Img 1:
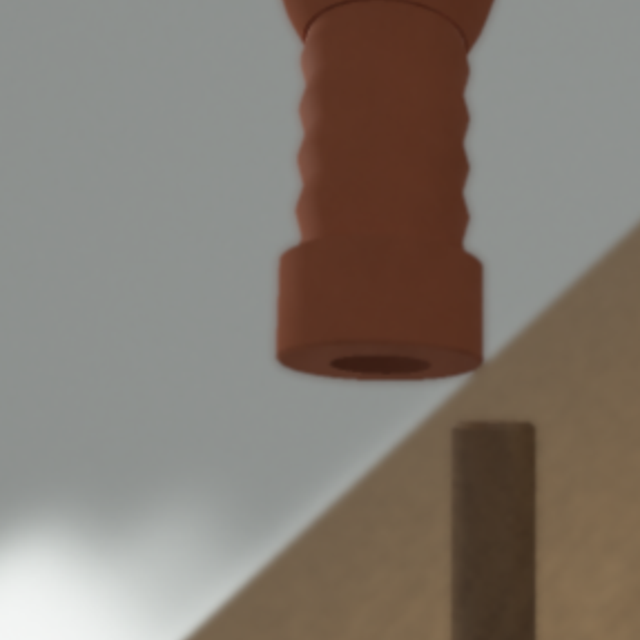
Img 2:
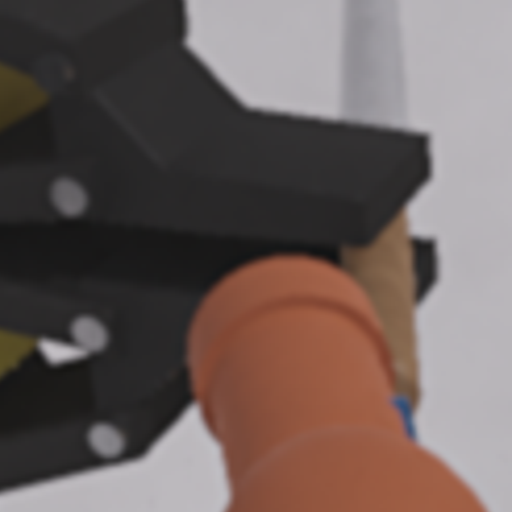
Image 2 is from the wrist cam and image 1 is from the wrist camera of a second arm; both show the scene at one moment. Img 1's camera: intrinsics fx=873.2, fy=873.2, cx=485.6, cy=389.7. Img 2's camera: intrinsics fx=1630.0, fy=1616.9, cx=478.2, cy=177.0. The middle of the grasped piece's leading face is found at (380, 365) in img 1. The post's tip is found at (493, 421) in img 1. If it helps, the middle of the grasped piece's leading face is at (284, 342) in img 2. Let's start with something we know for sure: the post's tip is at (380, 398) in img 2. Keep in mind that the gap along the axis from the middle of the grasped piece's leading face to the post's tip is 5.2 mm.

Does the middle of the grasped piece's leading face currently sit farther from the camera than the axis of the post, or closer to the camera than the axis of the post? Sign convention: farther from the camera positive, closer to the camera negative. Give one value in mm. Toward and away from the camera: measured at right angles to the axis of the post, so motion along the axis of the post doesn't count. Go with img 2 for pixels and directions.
-8.7
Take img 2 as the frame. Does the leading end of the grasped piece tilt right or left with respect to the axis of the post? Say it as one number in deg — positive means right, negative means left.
-10
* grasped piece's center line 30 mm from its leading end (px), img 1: (386, 39)
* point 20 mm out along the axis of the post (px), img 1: (493, 209)
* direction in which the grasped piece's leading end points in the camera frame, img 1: [0.00, 0.99, -0.16]
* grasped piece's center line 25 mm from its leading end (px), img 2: (325, 481)
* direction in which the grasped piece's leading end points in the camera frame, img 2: [-0.24, -0.35, 0.91]
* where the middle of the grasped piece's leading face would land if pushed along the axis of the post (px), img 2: (286, 317)
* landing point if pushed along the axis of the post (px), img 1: (381, 426)
